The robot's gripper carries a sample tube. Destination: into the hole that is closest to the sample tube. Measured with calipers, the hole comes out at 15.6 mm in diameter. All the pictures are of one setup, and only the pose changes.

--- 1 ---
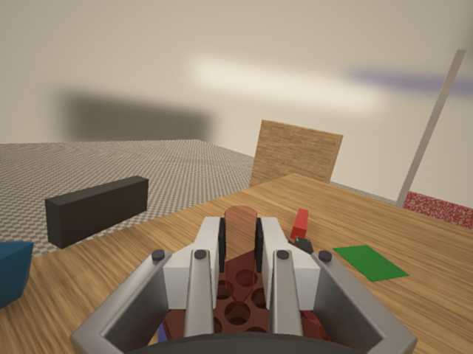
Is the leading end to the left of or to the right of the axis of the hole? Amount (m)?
right, 0.0012 m

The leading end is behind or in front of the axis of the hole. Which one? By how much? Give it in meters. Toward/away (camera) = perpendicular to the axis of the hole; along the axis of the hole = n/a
in front, 0.0046 m

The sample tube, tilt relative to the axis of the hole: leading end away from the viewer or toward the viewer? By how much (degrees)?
0.0°
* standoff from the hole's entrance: 0.0135 m

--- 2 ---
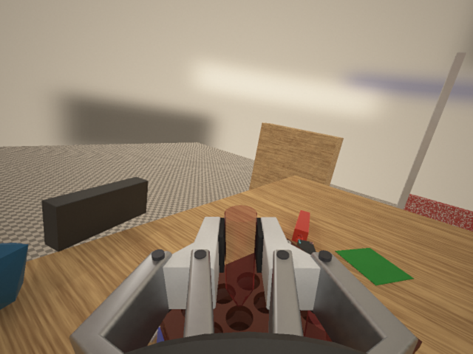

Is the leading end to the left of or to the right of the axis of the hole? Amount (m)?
0.0000 m

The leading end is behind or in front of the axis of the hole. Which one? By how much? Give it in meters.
0.0000 m

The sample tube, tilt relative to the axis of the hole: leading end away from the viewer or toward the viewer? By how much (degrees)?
0.0°
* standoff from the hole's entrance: 0.0106 m

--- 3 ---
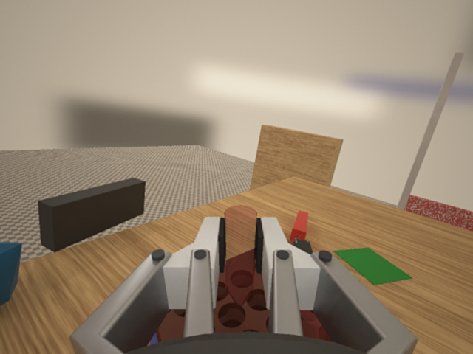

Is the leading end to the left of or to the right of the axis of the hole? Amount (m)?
right, 0.0044 m

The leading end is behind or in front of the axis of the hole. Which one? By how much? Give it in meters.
in front, 0.0001 m

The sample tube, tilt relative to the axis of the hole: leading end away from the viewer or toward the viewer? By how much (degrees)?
away, 0.6°
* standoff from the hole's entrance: 0.0083 m

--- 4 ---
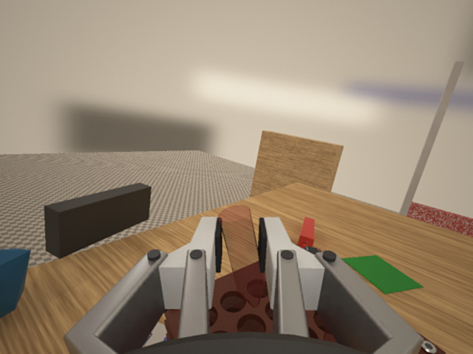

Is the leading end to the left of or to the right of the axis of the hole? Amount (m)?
right, 0.0016 m

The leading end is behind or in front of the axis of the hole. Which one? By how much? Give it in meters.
behind, 0.0047 m
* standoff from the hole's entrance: 0.0104 m

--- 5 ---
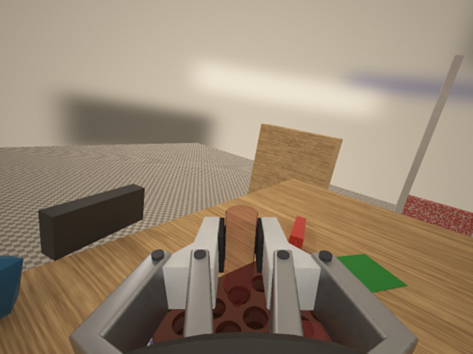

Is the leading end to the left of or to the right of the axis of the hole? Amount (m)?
right, 0.0047 m

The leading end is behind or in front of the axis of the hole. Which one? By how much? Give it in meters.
behind, 0.0004 m

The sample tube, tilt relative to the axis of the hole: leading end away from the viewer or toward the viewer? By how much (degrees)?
toward, 1.0°
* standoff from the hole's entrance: 0.0221 m

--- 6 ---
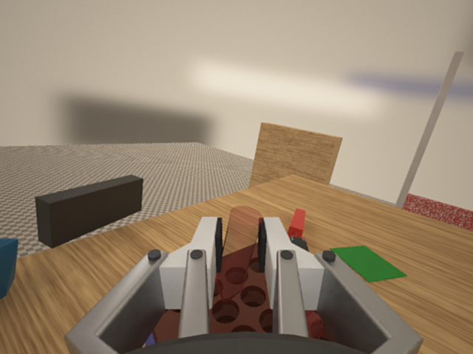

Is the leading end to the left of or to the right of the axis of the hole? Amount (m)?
left, 0.0001 m

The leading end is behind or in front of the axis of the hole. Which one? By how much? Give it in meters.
in front, 0.0001 m

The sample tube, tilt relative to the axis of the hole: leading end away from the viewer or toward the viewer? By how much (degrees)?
away, 3.4°
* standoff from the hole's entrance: 0.0085 m

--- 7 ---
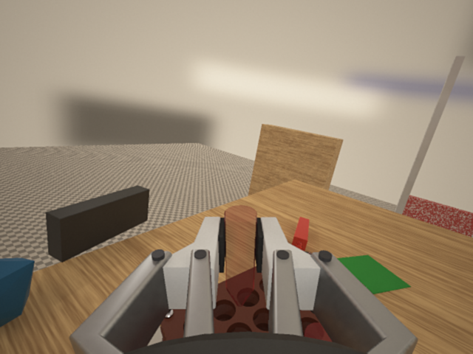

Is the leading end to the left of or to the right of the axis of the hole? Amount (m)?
0.0000 m

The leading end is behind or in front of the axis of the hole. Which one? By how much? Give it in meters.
behind, 0.0003 m

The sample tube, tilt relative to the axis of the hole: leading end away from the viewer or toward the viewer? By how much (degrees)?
0.0°
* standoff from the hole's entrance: 0.0249 m

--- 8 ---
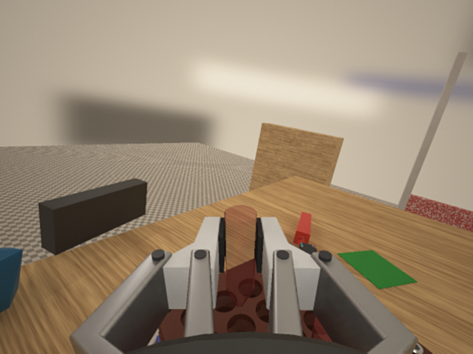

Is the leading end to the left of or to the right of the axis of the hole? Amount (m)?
left, 0.0009 m

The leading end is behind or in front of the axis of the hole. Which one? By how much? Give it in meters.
behind, 0.0053 m

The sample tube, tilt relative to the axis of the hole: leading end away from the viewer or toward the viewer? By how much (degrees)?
toward, 0.5°
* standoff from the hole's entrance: 0.0105 m
